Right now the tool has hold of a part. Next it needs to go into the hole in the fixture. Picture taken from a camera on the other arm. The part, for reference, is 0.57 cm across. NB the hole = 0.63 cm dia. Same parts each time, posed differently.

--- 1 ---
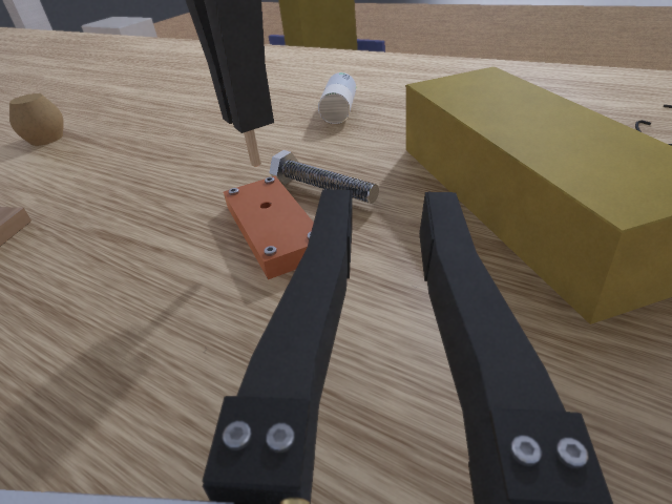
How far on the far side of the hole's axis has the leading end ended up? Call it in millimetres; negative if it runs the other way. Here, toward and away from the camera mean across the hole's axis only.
0
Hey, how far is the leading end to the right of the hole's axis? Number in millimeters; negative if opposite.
0
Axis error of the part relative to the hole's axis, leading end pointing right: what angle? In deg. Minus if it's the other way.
0.0
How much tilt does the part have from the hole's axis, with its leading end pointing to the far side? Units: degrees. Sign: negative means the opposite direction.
0.0
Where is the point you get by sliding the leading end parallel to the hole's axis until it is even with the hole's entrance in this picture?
[265, 205]

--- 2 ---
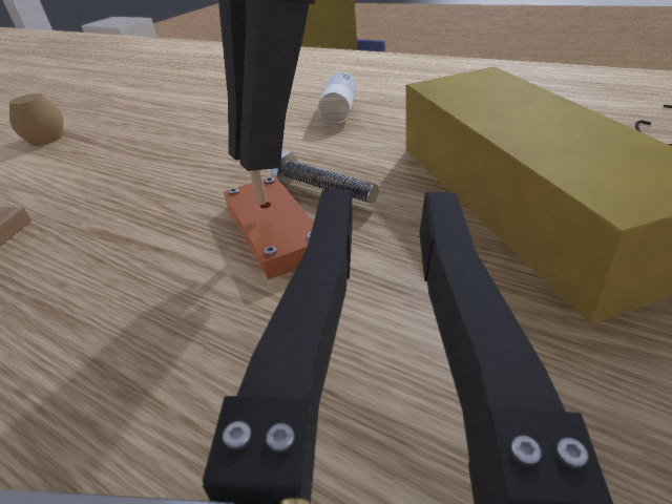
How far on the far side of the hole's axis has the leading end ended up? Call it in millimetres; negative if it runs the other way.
-9
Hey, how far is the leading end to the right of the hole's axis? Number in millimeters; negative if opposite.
-1
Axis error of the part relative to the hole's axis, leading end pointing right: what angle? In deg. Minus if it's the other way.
0.3
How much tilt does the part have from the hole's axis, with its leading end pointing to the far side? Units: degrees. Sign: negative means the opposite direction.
-2.9
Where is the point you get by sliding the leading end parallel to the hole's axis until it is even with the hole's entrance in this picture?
[264, 213]

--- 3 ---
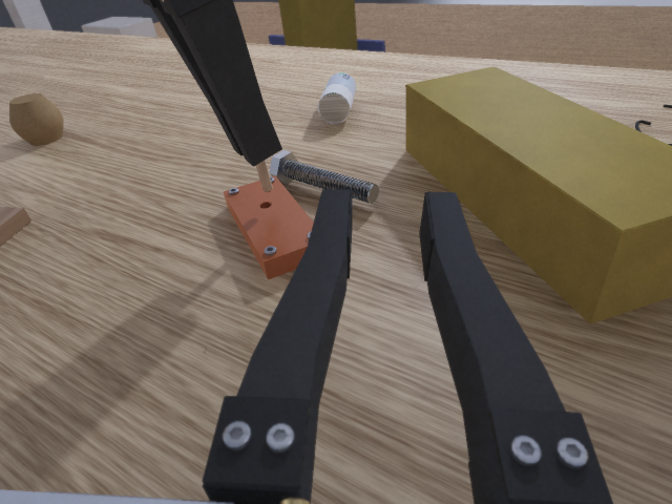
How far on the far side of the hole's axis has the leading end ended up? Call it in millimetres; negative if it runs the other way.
-2
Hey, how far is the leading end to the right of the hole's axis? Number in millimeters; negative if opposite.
3
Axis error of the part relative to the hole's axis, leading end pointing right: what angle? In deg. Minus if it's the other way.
3.5
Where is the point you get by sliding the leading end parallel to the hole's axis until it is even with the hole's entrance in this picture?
[271, 205]

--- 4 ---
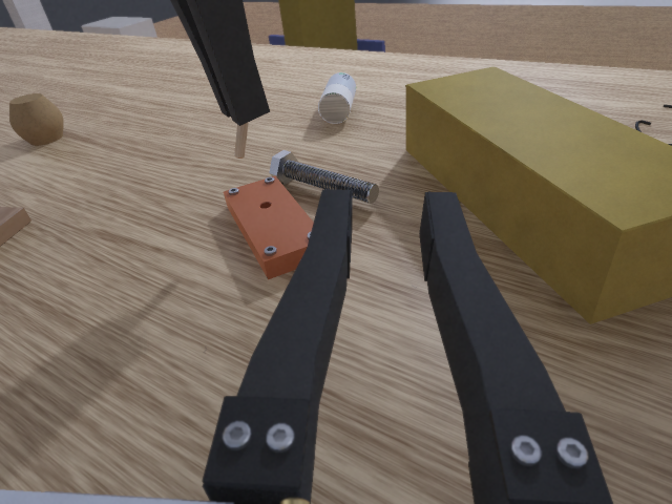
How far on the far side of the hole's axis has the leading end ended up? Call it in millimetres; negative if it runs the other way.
9
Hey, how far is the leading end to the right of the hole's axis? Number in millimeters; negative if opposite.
-8
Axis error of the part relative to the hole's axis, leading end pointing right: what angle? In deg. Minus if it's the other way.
-18.9
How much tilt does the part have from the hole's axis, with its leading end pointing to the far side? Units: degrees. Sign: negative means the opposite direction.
-6.2
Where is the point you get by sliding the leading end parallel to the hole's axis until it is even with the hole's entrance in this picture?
[249, 200]

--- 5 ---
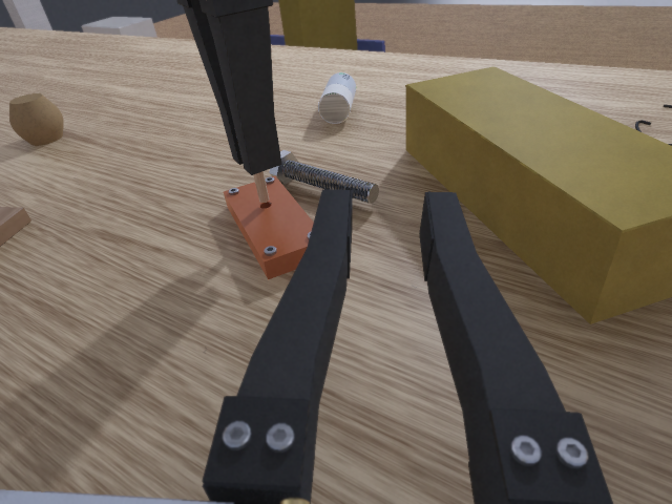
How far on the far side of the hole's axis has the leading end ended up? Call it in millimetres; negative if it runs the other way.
0
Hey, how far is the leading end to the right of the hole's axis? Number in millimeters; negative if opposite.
0
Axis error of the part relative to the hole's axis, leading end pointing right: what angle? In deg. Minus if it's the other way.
0.0
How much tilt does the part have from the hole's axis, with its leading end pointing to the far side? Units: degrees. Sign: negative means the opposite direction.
0.0
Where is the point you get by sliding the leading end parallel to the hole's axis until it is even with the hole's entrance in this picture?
[265, 205]

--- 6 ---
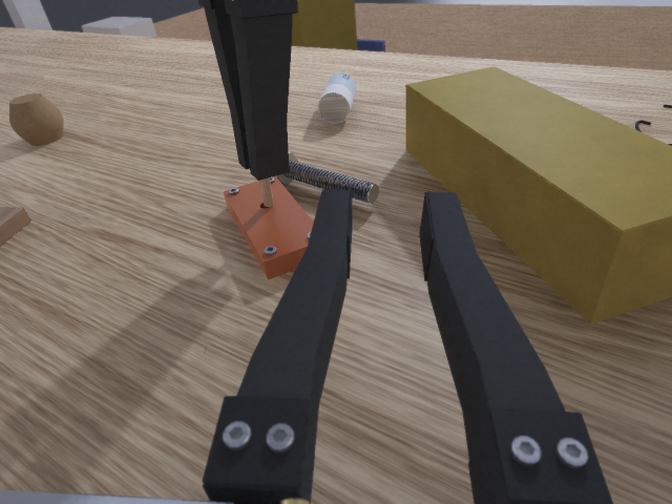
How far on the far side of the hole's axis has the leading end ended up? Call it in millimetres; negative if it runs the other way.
-1
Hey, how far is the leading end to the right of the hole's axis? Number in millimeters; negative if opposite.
2
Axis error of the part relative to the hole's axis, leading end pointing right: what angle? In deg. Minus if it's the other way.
-1.4
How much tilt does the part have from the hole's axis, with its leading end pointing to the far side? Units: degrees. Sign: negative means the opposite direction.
5.5
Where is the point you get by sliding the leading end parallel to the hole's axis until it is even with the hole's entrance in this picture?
[269, 205]

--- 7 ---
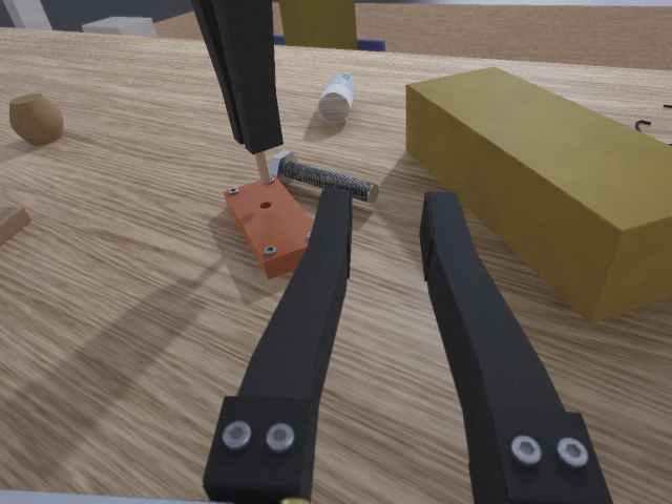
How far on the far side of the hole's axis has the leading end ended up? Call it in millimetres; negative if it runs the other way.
5
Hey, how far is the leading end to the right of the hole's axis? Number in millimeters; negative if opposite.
3
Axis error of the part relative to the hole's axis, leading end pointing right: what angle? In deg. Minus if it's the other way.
0.4
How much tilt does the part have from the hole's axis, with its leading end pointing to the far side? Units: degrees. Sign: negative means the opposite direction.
-1.8
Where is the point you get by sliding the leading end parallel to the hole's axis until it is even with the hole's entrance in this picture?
[269, 199]
